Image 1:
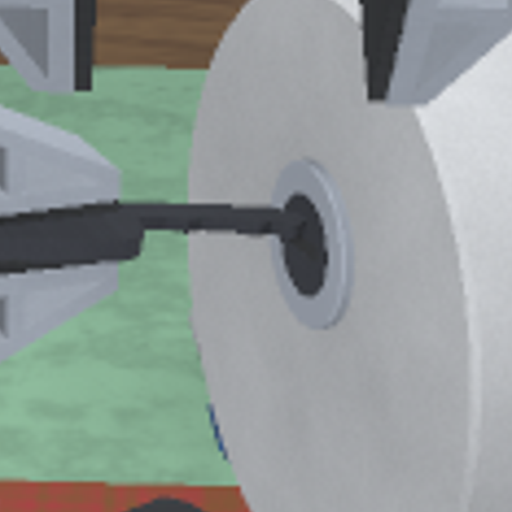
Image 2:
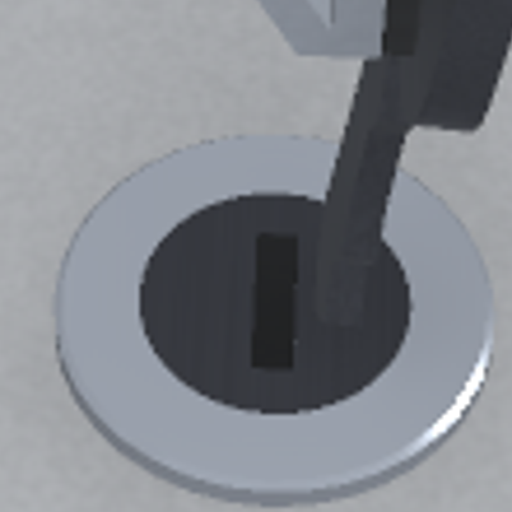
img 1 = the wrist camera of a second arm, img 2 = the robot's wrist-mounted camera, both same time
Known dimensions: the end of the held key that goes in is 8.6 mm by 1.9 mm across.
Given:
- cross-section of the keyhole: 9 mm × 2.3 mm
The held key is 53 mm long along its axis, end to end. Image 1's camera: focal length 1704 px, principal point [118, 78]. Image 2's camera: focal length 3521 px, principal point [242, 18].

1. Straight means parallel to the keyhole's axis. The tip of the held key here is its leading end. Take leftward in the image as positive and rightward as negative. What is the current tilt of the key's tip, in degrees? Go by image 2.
7°
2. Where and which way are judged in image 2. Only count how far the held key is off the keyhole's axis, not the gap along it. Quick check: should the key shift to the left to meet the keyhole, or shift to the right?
It should shift to the left.
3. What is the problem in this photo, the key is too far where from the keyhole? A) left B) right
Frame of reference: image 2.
B
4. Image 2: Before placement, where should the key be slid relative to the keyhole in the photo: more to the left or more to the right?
It should be slid more to the left.
